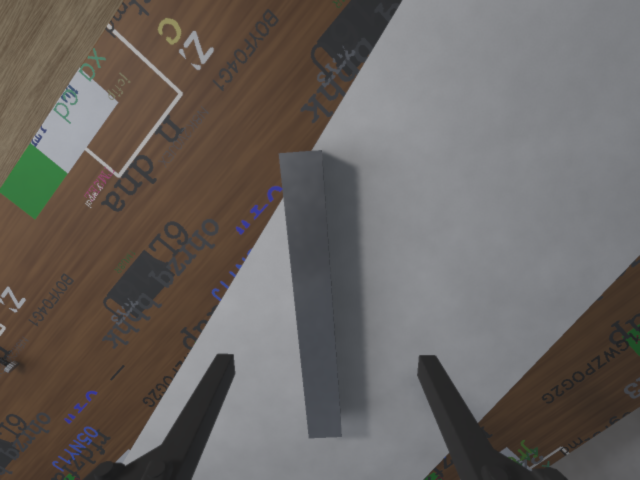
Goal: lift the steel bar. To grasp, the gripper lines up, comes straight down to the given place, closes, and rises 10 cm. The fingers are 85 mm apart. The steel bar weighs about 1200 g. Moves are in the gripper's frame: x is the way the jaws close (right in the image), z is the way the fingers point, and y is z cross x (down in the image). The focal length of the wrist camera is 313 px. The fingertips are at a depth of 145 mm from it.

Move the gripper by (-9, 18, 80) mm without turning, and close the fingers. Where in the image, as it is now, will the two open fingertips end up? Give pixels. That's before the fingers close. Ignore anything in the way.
(255, 314) and (372, 315)

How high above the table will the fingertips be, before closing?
29 mm

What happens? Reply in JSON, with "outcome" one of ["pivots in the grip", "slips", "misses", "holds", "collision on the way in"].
{"outcome": "misses"}
